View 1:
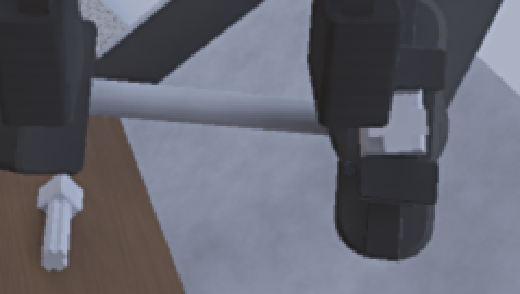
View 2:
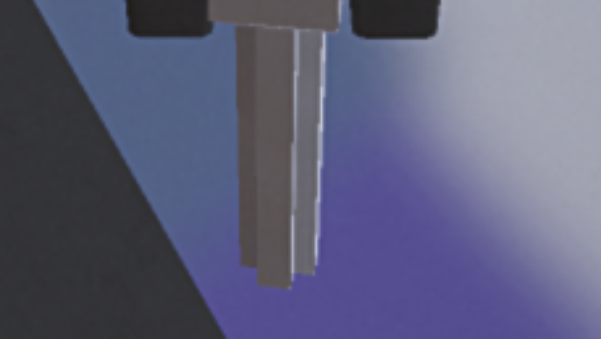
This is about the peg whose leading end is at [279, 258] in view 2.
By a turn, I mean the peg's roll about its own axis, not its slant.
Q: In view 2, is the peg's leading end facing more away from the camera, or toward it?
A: Away
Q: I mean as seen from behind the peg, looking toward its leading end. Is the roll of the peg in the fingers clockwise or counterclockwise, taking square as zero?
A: Clockwise
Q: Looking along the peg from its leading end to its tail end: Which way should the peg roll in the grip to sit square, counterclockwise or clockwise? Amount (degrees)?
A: Clockwise, 7.6°
